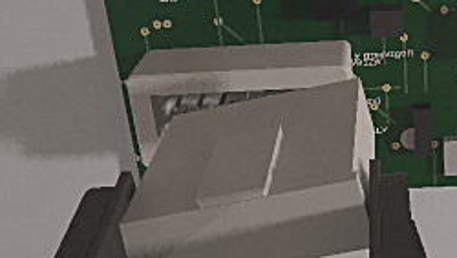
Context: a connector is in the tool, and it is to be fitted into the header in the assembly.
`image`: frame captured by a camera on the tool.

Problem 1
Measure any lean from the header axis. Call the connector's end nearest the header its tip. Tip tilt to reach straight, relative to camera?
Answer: 3° away from the camera.

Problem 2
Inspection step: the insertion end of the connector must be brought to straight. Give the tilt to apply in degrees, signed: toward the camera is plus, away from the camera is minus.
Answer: -3°

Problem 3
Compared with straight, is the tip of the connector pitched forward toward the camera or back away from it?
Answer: The tip is pitched forward toward the camera.

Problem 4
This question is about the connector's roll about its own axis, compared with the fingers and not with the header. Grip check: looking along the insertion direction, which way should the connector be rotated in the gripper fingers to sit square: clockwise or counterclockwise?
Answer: Clockwise

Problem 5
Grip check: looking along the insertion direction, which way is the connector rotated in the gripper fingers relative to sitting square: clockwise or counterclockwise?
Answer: Counterclockwise

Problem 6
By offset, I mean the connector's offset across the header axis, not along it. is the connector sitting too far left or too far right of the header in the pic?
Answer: too far right

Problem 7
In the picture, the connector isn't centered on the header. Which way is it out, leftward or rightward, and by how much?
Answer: Rightward, 5.7 mm

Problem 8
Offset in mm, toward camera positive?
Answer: 7.9 mm

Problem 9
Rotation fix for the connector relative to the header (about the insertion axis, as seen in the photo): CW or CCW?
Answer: CW
